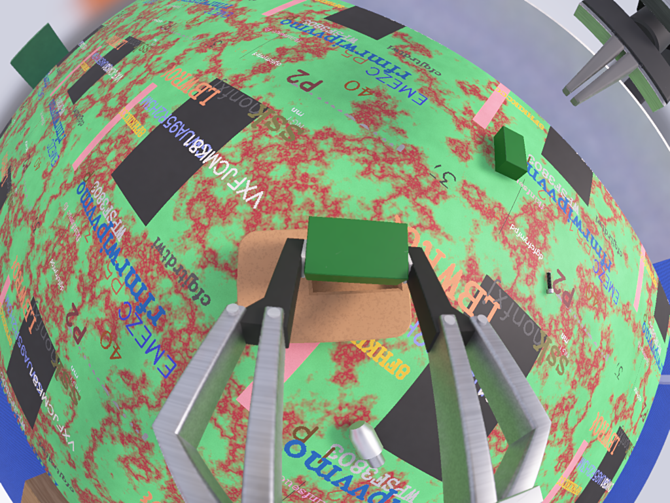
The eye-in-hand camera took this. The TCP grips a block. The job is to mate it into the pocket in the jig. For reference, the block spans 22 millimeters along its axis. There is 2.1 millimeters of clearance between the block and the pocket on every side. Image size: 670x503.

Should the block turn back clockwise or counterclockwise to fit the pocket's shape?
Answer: counterclockwise
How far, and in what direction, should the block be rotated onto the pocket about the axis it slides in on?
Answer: 6 degrees counterclockwise
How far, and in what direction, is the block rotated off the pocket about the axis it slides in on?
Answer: 6 degrees clockwise
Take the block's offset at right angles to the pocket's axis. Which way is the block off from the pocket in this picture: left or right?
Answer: left
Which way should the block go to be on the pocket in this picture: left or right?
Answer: right
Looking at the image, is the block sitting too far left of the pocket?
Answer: Yes
